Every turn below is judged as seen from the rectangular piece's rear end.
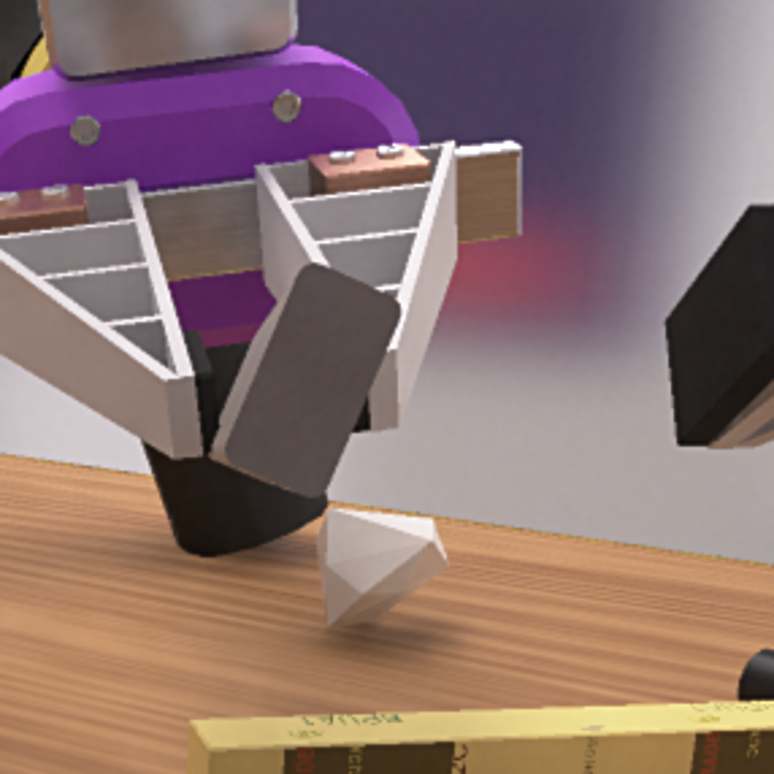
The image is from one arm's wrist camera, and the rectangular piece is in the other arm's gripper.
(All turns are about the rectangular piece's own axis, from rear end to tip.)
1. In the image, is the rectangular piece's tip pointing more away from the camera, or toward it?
toward
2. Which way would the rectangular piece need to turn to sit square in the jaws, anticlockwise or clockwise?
clockwise
